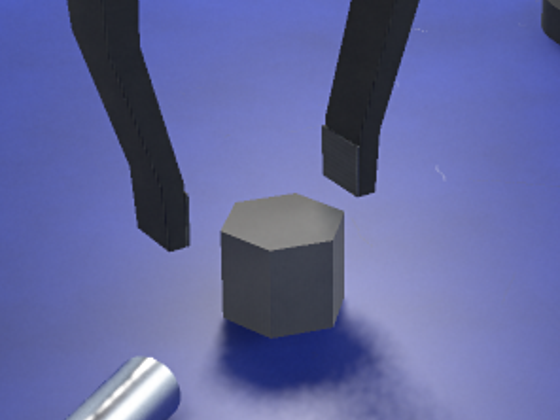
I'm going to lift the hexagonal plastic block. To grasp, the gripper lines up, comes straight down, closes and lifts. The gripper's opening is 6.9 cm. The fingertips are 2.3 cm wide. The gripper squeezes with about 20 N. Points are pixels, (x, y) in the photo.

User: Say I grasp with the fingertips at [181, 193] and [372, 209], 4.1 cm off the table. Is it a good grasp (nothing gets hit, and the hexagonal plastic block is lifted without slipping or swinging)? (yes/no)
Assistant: no
